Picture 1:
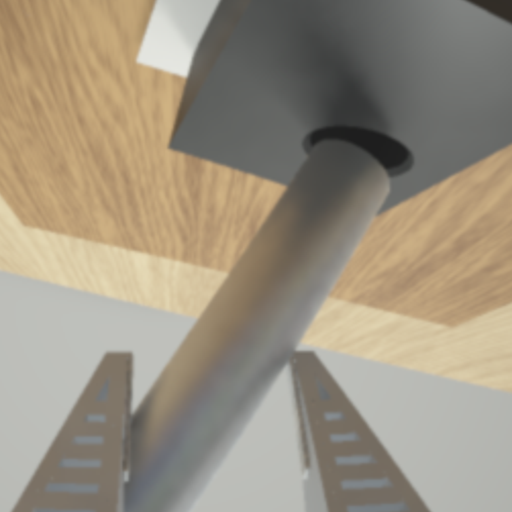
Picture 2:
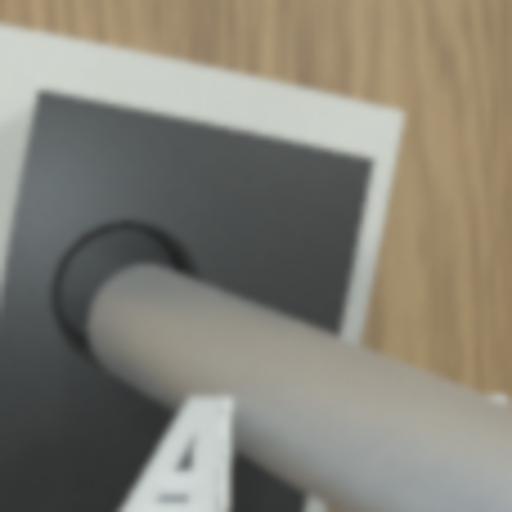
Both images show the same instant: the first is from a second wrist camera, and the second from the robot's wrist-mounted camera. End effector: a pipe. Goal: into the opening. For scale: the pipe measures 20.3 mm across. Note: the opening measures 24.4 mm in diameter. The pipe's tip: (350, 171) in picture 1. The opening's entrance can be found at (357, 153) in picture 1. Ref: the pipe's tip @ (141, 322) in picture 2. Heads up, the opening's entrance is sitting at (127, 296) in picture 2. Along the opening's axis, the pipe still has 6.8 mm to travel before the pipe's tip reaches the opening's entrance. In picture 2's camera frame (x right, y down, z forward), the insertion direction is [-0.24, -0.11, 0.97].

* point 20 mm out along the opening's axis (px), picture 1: (344, 230)
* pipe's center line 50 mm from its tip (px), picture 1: (238, 347)
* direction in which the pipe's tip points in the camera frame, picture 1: [0.55, -0.78, 0.28]
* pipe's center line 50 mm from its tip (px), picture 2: (305, 404)
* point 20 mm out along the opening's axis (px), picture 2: (138, 308)
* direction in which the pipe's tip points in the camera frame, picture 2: [-0.55, -0.21, 0.80]
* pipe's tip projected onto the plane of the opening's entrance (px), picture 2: (137, 317)
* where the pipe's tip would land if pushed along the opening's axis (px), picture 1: (354, 145)
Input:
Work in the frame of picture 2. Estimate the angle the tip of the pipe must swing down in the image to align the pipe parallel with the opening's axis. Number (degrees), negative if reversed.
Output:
7
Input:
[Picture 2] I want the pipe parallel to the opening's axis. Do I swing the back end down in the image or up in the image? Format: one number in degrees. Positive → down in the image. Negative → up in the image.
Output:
-7
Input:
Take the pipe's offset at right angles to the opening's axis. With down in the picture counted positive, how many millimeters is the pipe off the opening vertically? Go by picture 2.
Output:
3.8 mm
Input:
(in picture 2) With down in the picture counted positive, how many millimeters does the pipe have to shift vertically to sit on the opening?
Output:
-3.8 mm
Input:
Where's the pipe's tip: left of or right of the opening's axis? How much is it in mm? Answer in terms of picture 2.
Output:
right, 1.9 mm
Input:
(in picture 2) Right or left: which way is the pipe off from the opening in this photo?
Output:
It's off to the right.
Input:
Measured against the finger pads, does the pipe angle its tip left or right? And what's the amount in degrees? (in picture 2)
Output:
left, 34°
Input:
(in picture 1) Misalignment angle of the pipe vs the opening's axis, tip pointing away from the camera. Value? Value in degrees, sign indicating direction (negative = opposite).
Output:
11
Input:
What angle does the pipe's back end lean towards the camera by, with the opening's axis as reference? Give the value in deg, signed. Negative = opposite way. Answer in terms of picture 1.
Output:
11
